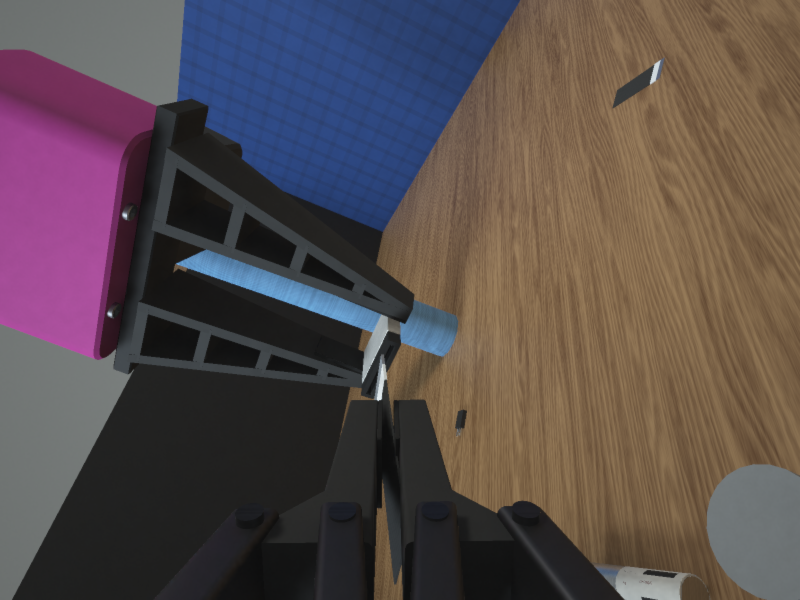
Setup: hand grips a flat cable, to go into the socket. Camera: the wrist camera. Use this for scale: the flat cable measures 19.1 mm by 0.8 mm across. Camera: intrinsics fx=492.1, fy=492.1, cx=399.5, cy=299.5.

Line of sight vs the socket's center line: 37.9 degrees
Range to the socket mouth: 15.1 cm

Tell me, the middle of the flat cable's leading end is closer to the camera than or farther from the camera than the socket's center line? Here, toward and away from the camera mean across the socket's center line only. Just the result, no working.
Closer

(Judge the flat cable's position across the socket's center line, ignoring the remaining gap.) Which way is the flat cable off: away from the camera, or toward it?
toward

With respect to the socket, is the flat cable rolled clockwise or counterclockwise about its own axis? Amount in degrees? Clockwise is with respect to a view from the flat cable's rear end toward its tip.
Counterclockwise, 15.4 degrees

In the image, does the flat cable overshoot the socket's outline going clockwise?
No.
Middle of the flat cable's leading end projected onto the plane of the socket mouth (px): (378, 368)
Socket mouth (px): (380, 370)
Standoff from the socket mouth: 4.9 mm
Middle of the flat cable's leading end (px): (378, 378)

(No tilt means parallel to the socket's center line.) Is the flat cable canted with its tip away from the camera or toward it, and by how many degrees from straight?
Tip toward the camera, 5.4°

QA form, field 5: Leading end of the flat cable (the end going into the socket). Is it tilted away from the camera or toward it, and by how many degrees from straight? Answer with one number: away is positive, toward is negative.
-5.4°
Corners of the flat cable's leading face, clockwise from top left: (380, 354), (383, 354), (376, 401), (373, 401)
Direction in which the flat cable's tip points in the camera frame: [-0.12, -0.58, 0.81]

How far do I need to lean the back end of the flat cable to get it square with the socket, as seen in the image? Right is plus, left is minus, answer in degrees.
-6.1°

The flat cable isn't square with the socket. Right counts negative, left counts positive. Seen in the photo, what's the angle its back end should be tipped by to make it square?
6.1°
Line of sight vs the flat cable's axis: 44.6 degrees

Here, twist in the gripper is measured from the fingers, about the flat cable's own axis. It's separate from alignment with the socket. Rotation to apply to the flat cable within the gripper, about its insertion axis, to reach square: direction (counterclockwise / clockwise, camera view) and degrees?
counterclockwise, 6.8°

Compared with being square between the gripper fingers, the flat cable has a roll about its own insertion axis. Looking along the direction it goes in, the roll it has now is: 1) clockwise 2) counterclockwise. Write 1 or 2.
1
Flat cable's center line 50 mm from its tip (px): (399, 544)
